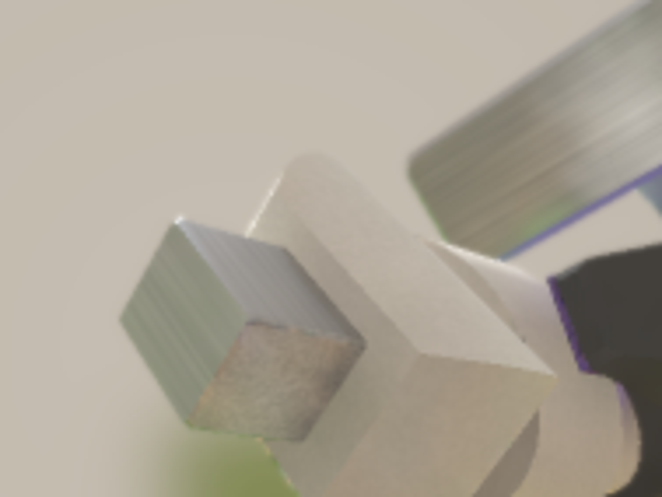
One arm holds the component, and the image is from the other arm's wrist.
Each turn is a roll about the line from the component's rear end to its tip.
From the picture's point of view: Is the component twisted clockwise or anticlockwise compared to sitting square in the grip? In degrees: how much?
27 degrees anticlockwise
